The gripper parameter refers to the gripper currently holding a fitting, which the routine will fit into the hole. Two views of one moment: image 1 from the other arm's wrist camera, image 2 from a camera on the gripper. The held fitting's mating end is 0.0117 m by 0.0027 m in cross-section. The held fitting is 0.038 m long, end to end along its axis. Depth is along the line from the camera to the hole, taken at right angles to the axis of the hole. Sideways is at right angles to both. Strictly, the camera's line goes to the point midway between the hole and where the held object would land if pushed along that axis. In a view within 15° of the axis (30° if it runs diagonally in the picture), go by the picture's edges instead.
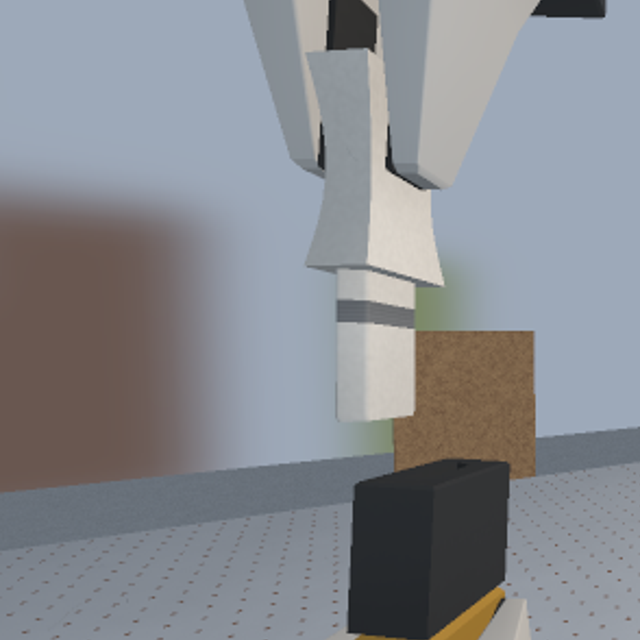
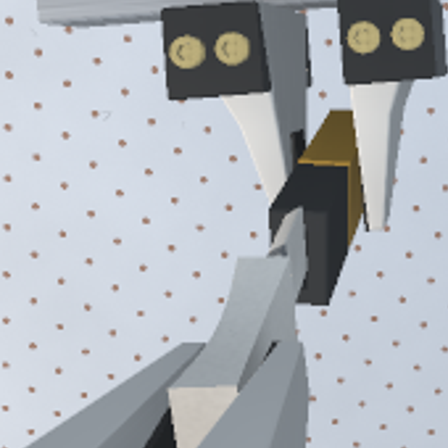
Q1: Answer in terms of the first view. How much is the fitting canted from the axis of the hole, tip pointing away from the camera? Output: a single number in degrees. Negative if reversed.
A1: -2

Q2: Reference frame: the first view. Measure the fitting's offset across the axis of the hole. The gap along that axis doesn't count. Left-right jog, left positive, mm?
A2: -6.7 mm

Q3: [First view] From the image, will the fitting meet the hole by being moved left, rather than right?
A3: No

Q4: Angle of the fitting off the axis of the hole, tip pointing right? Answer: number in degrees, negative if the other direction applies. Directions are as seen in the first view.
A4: 2

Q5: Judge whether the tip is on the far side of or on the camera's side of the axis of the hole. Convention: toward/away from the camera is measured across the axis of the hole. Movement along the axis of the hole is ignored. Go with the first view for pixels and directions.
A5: camera's side

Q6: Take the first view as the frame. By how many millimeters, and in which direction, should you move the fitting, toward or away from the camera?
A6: 6.7 mm away from the camera
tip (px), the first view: (382, 418)
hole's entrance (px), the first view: (441, 470)
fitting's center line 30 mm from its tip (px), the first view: (382, 158)
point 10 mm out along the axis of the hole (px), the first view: (445, 392)
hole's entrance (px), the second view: (298, 260)
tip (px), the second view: (296, 238)
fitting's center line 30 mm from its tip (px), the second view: (236, 384)
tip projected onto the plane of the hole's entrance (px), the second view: (309, 213)
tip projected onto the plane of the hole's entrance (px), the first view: (378, 483)
